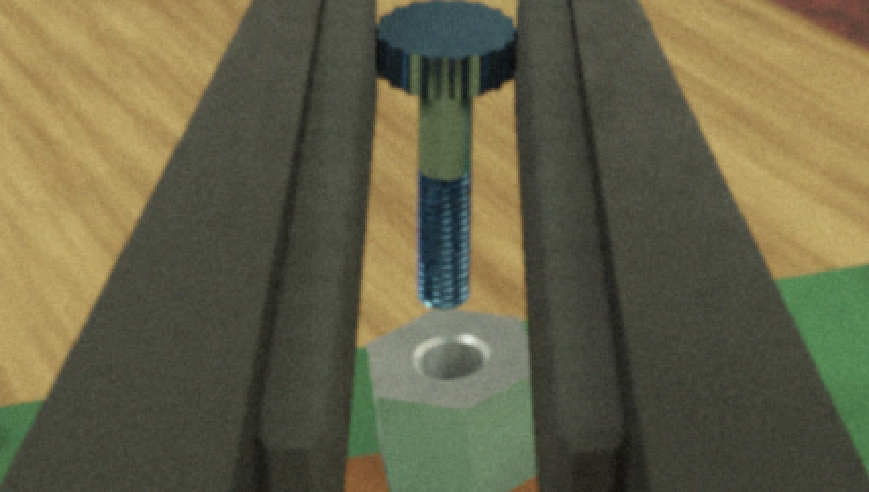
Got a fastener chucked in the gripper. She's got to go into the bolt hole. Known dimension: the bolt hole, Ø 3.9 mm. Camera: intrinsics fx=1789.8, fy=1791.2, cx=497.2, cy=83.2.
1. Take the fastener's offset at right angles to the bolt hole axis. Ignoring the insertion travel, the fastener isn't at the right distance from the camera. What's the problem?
It's too close to the camera.
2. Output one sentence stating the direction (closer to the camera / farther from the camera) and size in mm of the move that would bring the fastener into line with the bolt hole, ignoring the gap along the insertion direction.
Move it 4 mm farther from the camera.
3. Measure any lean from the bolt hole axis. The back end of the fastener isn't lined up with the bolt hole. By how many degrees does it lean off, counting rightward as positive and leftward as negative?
+6°
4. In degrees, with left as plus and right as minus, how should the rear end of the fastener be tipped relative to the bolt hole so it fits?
+6°
